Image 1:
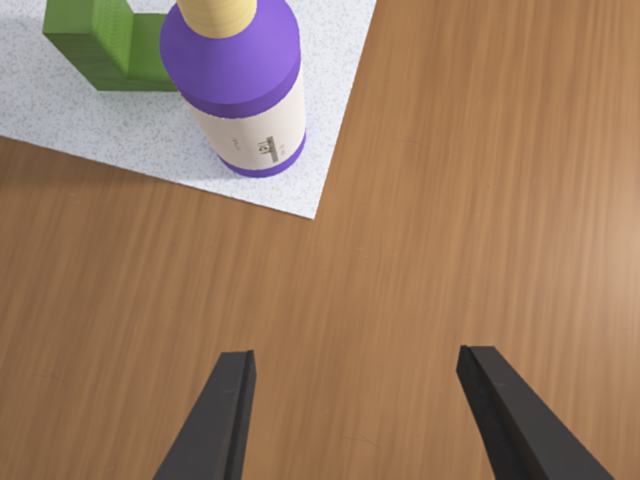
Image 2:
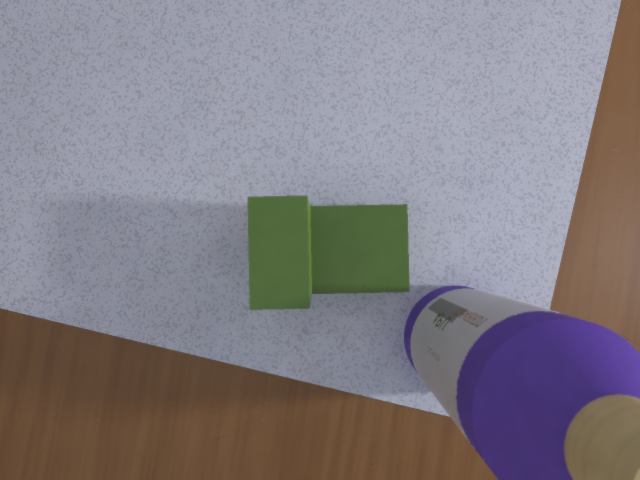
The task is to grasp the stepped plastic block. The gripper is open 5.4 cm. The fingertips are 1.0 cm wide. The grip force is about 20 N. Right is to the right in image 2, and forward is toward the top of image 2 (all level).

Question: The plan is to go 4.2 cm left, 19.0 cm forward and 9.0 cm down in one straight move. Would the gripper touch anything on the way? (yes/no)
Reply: yes
